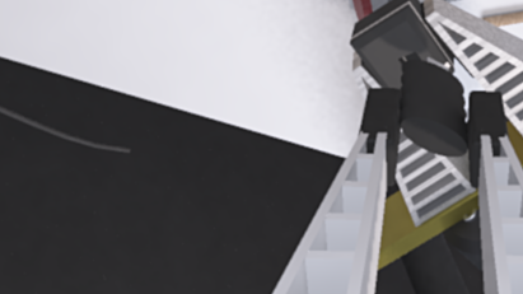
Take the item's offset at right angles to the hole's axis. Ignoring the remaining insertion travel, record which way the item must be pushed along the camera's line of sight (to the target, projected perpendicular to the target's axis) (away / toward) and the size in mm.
Away, 3.6 mm
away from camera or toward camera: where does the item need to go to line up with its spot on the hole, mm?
away from camera, 3.6 mm
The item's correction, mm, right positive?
-4.7 mm
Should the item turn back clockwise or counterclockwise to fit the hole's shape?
clockwise
